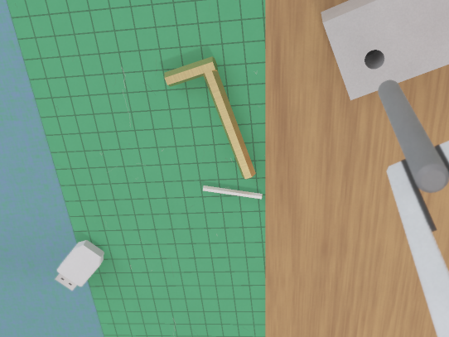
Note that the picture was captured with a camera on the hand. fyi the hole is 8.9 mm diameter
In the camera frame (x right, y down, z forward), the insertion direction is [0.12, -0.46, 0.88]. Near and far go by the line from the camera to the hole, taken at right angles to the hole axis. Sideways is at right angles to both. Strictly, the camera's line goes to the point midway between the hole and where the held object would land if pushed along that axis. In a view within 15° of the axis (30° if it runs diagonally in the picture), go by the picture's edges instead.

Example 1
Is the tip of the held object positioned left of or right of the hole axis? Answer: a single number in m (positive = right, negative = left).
0.000
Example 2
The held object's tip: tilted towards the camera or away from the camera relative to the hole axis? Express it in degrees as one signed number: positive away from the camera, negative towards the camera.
0
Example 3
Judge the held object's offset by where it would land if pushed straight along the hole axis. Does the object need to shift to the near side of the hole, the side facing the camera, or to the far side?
far
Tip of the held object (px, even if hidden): (388, 89)
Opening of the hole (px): (374, 59)
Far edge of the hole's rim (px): (378, 67)
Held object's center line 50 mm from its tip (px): (416, 145)
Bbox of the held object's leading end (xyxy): [380, 82, 396, 97]
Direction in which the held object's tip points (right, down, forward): [0.12, -0.46, 0.88]
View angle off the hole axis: 16°
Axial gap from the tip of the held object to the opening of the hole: 0.057 m
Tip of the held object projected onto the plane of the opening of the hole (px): (370, 51)
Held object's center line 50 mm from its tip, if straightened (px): (416, 145)
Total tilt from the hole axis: 0°
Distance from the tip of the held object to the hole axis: 0.004 m
